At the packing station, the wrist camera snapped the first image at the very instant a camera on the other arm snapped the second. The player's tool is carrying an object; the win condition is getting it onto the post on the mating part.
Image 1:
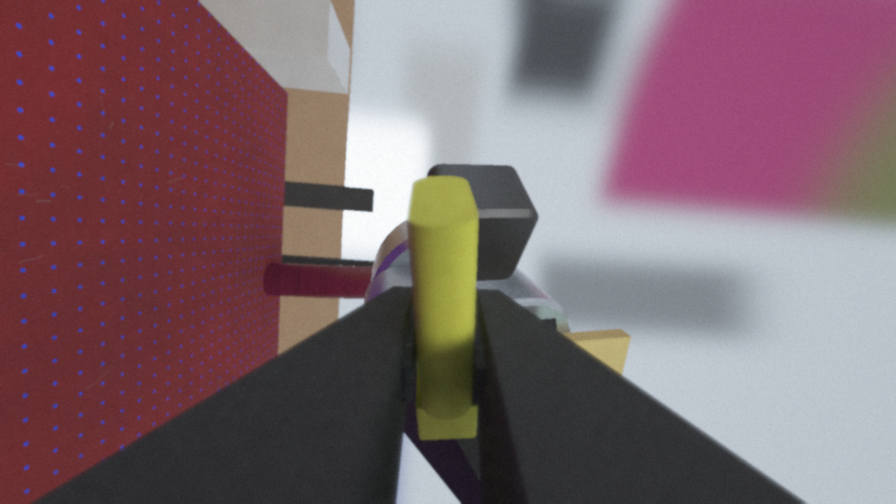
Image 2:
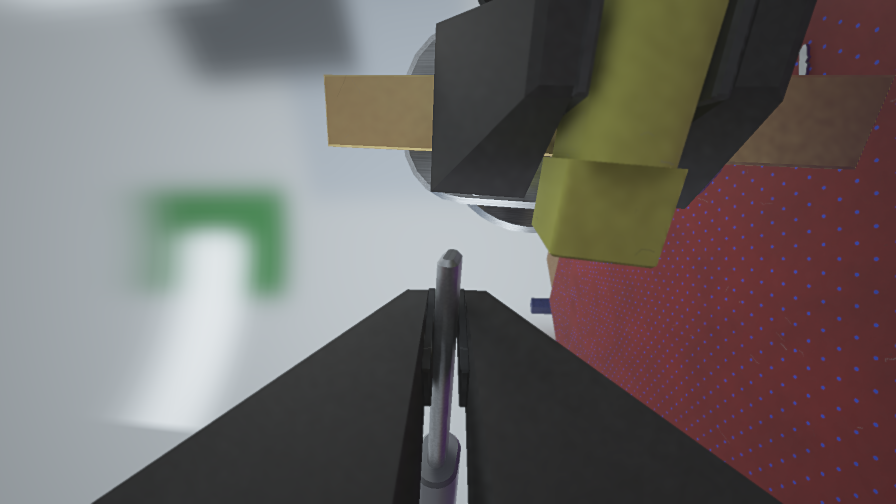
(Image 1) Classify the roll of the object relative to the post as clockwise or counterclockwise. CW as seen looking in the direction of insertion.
counterclockwise
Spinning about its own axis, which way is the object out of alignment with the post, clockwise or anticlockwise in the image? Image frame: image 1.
It's out anticlockwise.
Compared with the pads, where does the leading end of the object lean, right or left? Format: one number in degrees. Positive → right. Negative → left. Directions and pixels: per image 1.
2
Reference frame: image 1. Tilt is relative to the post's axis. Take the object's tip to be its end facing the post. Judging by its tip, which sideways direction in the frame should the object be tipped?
Left
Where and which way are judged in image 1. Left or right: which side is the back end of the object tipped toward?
Left
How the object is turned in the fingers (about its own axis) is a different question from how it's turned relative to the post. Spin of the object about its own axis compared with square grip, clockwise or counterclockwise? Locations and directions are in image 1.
counterclockwise
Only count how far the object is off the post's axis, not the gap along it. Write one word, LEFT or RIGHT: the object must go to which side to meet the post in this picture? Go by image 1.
RIGHT
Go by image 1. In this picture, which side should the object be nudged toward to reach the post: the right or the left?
It should be nudged toward the right.
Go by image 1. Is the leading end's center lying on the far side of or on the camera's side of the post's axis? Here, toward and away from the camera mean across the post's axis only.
far side
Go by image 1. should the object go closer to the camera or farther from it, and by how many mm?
closer to the camera, 3 mm
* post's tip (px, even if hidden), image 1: (534, 458)
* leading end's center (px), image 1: (445, 402)
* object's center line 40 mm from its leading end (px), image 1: (441, 205)
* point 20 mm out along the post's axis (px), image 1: (557, 388)
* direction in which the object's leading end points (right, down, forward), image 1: [0.02, 0.86, 0.51]
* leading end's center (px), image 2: (582, 243)
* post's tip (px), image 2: (450, 254)
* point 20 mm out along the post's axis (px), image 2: (459, 107)
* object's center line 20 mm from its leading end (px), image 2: (630, 40)
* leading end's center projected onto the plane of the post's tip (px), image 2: (573, 285)
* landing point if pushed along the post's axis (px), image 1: (445, 418)
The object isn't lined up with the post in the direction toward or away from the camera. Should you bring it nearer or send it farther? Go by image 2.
Farther
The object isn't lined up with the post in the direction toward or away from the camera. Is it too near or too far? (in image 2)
Too near
